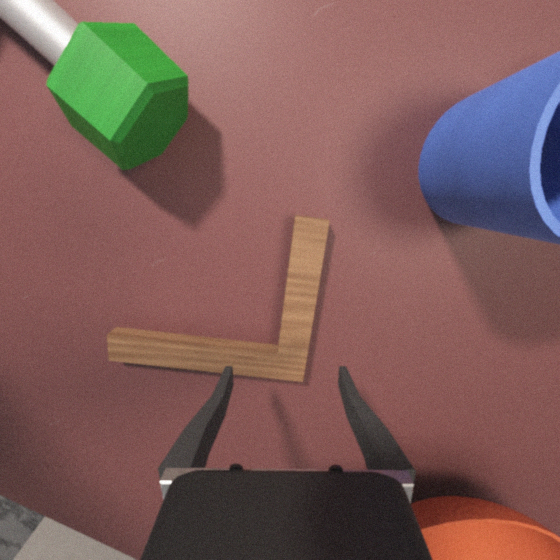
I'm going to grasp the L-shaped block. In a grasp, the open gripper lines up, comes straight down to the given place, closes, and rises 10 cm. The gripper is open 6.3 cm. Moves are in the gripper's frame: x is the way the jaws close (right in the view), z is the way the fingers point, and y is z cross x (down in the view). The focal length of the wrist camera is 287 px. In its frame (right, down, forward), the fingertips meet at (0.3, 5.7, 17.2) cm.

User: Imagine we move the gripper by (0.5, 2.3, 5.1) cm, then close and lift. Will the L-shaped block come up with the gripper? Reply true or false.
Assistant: false
